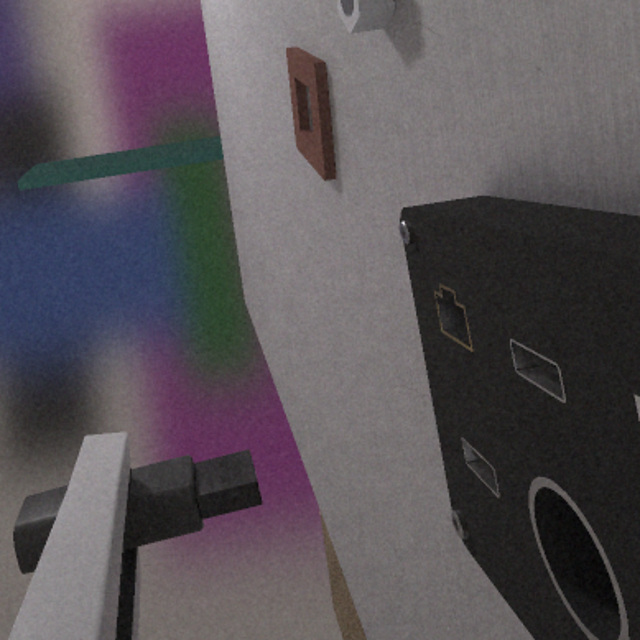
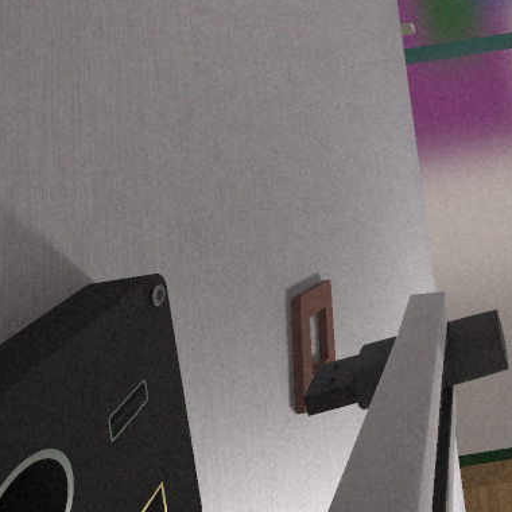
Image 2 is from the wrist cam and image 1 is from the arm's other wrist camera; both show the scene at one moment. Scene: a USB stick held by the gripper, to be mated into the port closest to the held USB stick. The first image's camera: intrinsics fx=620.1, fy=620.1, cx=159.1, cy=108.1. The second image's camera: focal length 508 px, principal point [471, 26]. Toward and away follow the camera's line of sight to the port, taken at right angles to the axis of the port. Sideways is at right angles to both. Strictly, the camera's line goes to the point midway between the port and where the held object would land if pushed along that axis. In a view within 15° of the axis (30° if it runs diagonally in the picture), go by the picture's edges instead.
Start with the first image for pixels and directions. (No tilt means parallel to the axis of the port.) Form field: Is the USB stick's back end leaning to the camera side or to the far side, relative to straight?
The back end leans 3.5° to the far side.

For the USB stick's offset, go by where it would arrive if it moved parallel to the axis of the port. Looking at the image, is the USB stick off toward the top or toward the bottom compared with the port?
It's off toward the top of the image.

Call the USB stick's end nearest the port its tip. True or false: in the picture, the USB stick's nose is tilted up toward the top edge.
True

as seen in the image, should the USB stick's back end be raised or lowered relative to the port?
it should be raised.
